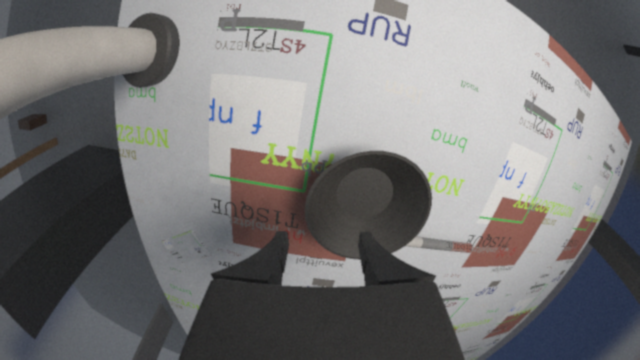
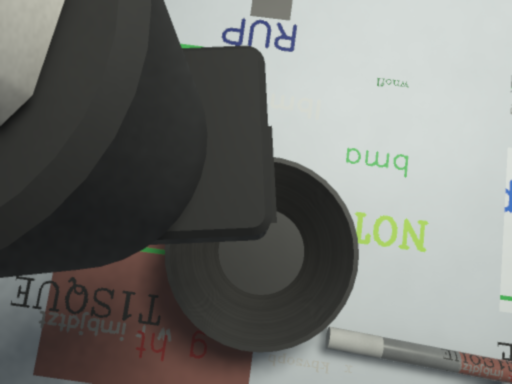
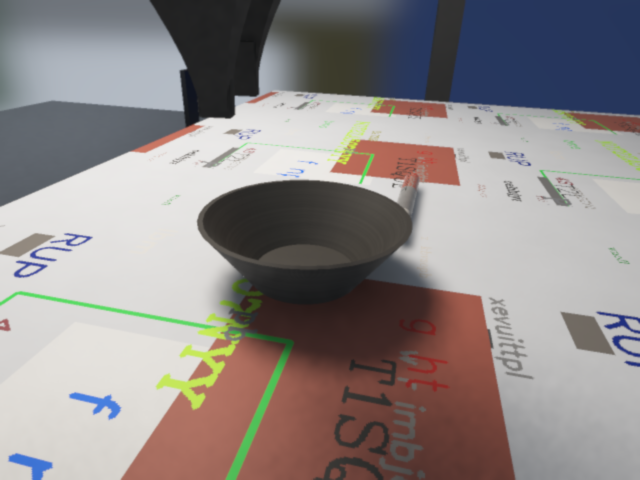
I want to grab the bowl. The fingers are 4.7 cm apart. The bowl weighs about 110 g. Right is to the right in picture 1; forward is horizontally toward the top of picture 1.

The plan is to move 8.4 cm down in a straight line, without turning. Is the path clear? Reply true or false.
true
